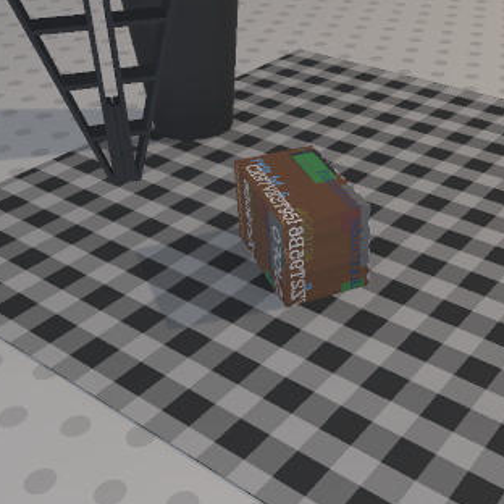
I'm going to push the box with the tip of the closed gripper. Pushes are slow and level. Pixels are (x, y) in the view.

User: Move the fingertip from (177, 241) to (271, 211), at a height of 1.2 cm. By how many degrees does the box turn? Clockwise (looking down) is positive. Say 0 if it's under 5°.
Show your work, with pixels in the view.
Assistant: In the view, it goes mostly right.
The center of mass is at (299, 221). Projected to the push's height, it's at (300, 236).
The push's line passes above the center of mass.
Pushing right, above the center of mass, turns it clockwise.
Answer: 37
